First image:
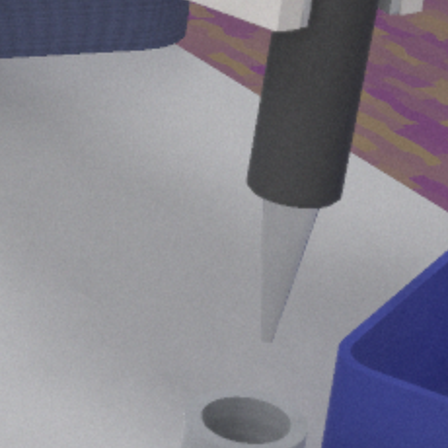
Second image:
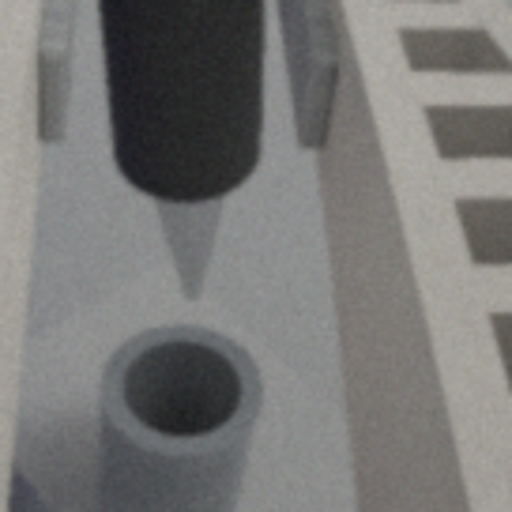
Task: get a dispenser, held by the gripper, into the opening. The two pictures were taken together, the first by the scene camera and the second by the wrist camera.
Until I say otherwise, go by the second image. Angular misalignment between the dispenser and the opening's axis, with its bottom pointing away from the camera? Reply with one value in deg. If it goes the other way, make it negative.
5

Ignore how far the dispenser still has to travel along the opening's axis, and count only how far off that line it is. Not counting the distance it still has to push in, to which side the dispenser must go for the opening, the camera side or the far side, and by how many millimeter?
To the camera side, 2.4 mm.

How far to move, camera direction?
2.4 mm toward the camera.

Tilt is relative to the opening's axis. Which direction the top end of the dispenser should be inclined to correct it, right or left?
It should be inclined to the right.

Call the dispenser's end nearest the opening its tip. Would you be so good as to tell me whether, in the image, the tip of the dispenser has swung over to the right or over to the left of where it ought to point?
It has swung 5° over to the right.
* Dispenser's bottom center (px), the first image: (266, 340)
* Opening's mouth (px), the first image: (246, 419)
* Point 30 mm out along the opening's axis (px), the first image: (267, 274)
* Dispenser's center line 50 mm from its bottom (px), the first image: (315, 70)
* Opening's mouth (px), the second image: (182, 387)
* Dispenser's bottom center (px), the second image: (192, 294)
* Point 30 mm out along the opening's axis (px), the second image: (199, 247)
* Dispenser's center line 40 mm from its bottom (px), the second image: (184, 74)
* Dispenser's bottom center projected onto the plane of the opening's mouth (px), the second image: (182, 374)
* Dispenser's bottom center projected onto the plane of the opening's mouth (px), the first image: (253, 426)
